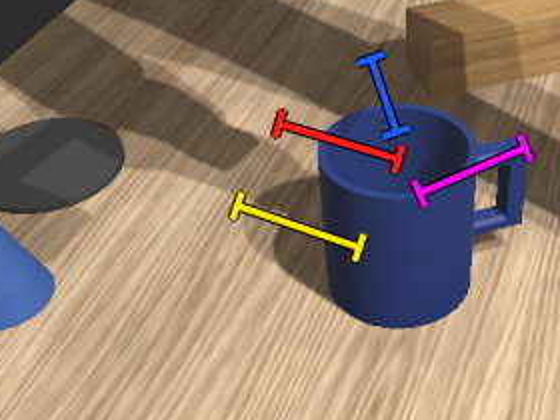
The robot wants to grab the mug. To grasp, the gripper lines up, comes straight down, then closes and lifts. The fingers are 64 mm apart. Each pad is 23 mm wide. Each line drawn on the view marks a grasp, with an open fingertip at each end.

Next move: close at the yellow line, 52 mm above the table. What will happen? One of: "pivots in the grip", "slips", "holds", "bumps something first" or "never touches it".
bumps something first
